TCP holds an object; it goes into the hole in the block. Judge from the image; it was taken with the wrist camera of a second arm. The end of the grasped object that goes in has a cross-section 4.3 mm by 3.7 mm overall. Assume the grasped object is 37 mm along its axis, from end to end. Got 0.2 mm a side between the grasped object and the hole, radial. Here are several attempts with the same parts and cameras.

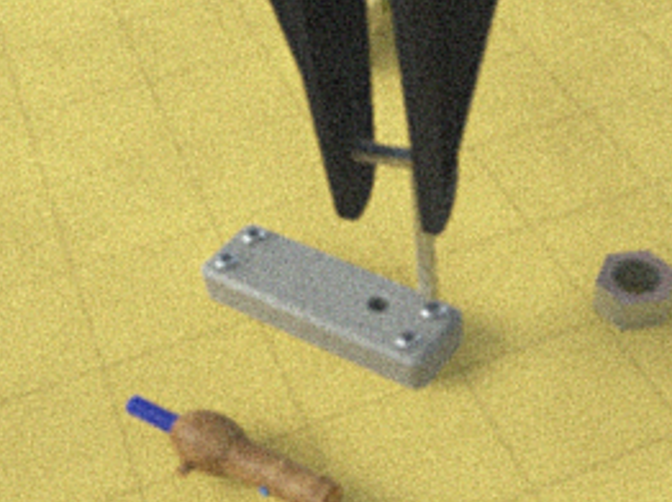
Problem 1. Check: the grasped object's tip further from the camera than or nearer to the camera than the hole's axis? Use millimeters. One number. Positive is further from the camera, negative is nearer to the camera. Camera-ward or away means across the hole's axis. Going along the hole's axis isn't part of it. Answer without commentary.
-5

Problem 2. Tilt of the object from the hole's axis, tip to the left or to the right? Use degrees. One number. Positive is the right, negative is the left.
0
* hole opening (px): [379, 303]
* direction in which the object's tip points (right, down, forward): [0.02, 0.68, 0.73]

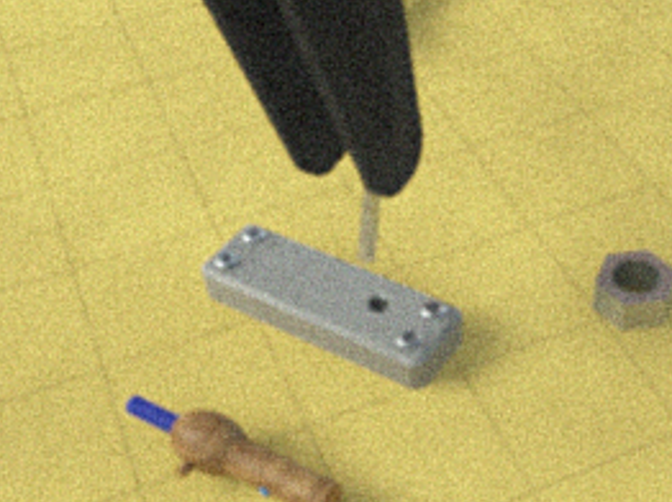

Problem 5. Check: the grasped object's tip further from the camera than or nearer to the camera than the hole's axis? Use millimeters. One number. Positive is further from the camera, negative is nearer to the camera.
+1

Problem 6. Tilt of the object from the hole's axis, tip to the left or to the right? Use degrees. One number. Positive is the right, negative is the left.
-10
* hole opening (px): [379, 303]
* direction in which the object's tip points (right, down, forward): [-0.14, 0.74, 0.66]
